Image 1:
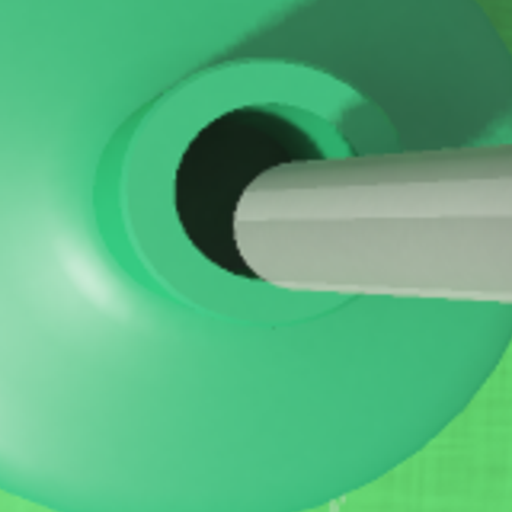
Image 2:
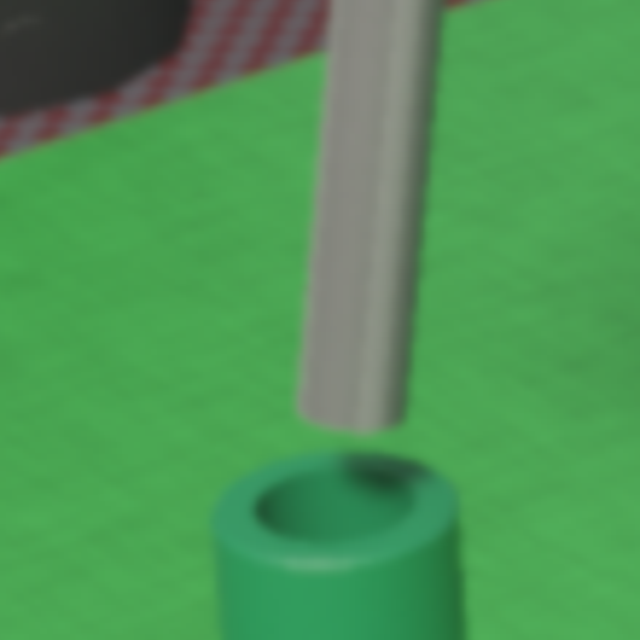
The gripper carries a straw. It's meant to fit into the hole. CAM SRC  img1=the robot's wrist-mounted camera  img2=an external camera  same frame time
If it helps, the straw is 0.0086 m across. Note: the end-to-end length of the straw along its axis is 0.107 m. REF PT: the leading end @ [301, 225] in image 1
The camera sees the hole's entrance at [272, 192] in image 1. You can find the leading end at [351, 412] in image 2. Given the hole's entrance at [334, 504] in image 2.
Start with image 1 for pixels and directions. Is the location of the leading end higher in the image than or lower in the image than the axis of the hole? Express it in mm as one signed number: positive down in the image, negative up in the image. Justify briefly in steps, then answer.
Leading end at [301, 225], hole at [272, 192]
Gap along the axis ≈ 8.6 mm
Pushed straight in, it lands at [282, 225]
Its miss has a component of 32.9 px down in the image
Scale that way ≈ 14.08 px/mm
Offset = 32.9 / 14.08 = 2.3 mm
So: 2.3

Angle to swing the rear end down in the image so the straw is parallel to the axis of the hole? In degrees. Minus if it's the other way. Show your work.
Leading end at [301, 225]
30 mm back along its center line: [495, 223]
If it were straight, that would be at [388, 228]
The difference has a component of 4.4 px up in the image
At about 18.39 px/mm, that's 4.4 / 18.39 = 0.2 mm
Its rear end leans asin(0.2 / 30) = 0° that way
So: 0

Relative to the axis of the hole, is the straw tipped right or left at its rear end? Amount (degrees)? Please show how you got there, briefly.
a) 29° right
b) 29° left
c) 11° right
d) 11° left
Leading end at [301, 225]
30 mm back along its center line: [495, 223]
If it were straight, that would be at [388, 228]
The difference has a component of 109.1 px right
At about 19.05 px/mm, that's 109.1 / 19.05 = 5.7 mm
Its rear end leans asin(5.7 / 30) = 11° that way, so its leading end points left
So: c
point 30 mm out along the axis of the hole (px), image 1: [347, 186]
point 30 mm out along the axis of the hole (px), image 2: [308, 153]
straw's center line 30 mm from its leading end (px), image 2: [385, 40]
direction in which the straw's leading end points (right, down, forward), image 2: [-0.10, 0.96, 0.27]
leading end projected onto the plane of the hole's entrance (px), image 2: [359, 512]

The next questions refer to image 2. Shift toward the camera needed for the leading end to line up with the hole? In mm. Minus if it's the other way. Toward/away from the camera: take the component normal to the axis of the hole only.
-1.6
